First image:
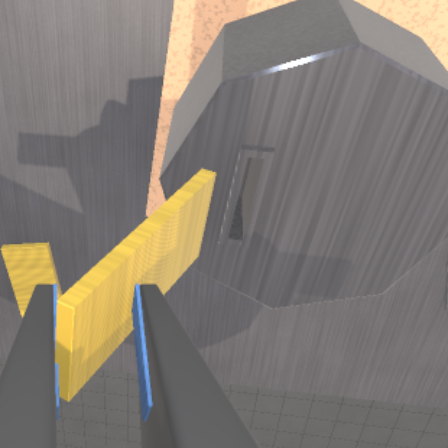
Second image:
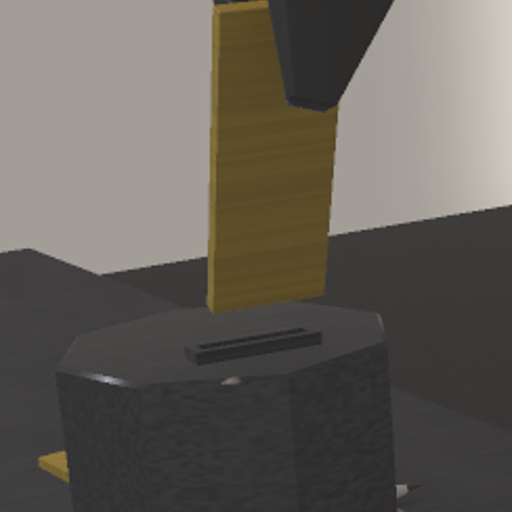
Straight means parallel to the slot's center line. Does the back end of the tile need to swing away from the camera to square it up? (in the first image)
Yes
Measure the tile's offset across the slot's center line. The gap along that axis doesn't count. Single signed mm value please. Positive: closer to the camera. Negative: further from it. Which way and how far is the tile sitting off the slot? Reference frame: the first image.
2.4
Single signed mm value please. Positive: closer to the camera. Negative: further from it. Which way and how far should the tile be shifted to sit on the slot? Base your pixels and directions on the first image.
-2.4
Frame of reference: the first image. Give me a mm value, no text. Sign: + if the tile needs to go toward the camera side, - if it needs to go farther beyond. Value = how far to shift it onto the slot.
-2.4
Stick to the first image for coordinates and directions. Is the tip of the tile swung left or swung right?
It's swung right.
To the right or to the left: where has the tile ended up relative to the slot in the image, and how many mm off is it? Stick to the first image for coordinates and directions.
To the left, 11.5 mm
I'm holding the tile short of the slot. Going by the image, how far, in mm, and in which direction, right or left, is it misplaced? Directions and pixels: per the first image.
11.5 mm, left
